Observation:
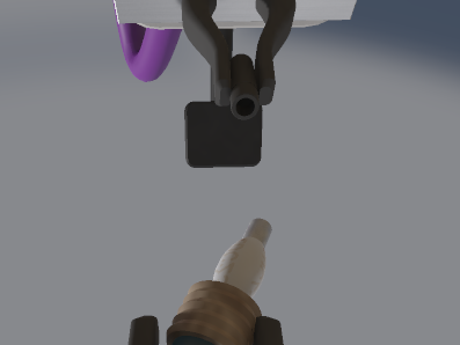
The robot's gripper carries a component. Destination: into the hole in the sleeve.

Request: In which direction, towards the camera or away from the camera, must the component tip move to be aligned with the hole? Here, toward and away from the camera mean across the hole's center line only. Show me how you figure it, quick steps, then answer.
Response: Tip at [260, 227], hole at [245, 107]
Gap along the axis ≈ 59.1 mm
Pushed straight in, it lands at [247, 114]
Its miss has a component of 7.9 px away from the camera
Scale that way ≈ 2.51 px/mm
Offset = 7.9 / 2.51 = 3.1 mm
Final answer: Towards

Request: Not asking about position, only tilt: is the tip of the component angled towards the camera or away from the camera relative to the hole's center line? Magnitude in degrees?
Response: Away, 5 deg

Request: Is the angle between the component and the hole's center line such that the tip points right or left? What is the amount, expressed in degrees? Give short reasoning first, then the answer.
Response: Tip at [260, 227]
30 mm back along its center line: [224, 306]
If it were straight, that would be at [271, 315]
The difference has a component of 45.5 px left
At about 4.16 px/mm, that's 45.5 / 4.16 = 10.9 mm
Its tail end leans asin(10.9 / 30) = 21° that way, so its tip points right
Final answer: Right, 21 deg
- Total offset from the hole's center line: 3.2 mm
